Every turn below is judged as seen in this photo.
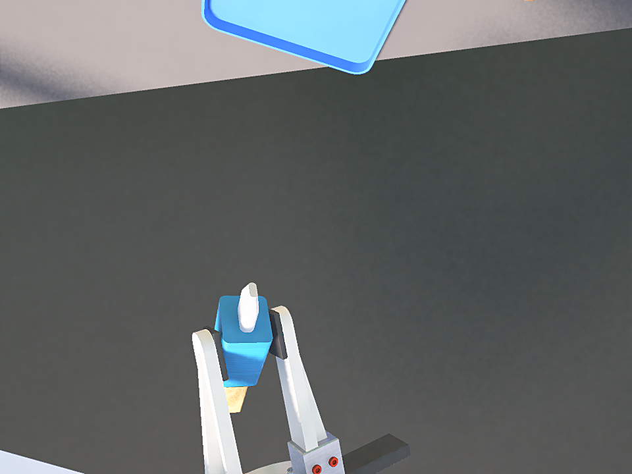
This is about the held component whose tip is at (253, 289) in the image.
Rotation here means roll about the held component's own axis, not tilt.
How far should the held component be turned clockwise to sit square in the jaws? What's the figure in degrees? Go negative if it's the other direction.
-18
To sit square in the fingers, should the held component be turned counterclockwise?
yes
